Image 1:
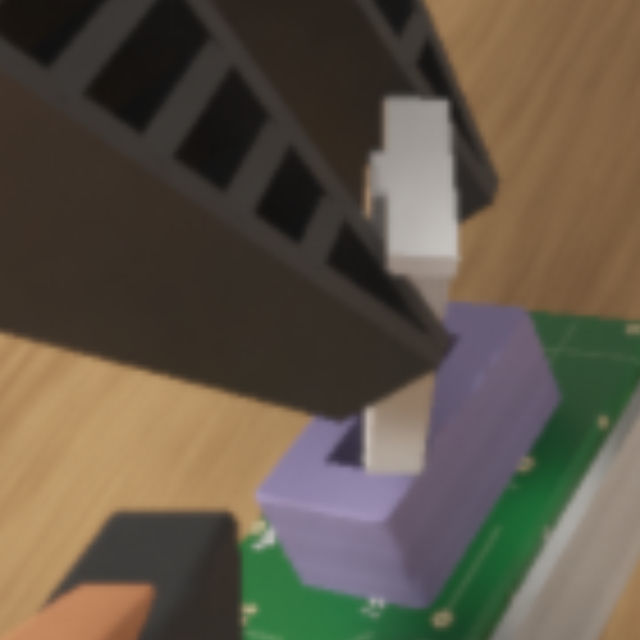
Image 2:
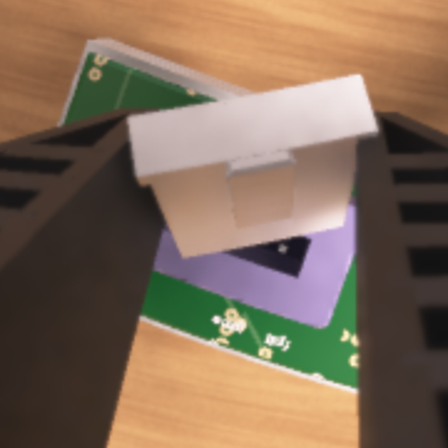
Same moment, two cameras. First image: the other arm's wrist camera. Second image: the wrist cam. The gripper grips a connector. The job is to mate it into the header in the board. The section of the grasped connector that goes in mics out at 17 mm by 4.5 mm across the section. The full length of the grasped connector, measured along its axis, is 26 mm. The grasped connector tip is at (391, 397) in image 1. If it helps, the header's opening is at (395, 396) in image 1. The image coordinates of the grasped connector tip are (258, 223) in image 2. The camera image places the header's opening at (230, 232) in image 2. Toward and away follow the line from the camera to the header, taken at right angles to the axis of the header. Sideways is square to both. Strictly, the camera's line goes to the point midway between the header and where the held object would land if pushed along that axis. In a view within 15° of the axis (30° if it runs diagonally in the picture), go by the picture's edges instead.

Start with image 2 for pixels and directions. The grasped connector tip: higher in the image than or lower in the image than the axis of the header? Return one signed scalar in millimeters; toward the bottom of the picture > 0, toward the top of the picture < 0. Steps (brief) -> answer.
Tip at (258, 223), header at (230, 232)
Gap along the axis ≈ 2.8 mm
Pushed straight in, it lands at (260, 219)
Its miss has a component of 13.8 px toward the top of the picture
Scale that way ≈ 8.94 px/mm
Offset = 13.8 / 8.94 = 1.5 mm
So: -1.5

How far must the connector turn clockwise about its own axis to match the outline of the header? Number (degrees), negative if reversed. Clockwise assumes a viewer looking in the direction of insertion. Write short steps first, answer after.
Across its tip, its midline runs from (179, 238) to (337, 207)
Matched to the header, that would run from (183, 196) to (335, 249)
So it's rolled about 32° counterclockwise
So: 32

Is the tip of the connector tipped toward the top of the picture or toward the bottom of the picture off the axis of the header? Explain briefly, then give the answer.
Tip at (258, 223)
20 mm back along its center line: (253, 152)
If it were straight, that would be at (238, 261)
The difference has a component of 106.1 px toward the top of the picture
At about 12.09 px/mm, that's 106.1 / 12.09 = 8.8 mm
Its rear end leans asin(8.8 / 20) = 26° that way, so its tip points toward the bottom of the picture
So: down

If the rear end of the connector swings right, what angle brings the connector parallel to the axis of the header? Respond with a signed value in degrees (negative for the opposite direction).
-3

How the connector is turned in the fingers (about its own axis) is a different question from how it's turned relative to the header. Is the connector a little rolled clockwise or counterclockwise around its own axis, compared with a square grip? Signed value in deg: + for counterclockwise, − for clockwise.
15
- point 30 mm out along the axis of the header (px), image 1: (265, 121)
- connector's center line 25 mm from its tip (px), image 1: (419, 178)
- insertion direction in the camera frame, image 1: [0.27, 0.80, 0.53]
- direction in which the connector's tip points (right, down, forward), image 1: [-0.17, 0.76, 0.63]
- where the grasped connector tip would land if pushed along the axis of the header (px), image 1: (402, 421)

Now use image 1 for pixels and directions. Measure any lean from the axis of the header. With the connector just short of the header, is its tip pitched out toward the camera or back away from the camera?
Back away from the camera

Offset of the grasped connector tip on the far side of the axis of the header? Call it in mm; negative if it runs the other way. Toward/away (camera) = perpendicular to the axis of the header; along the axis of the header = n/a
-3.7

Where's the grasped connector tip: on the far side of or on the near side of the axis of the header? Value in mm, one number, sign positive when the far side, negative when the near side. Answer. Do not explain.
-3.7
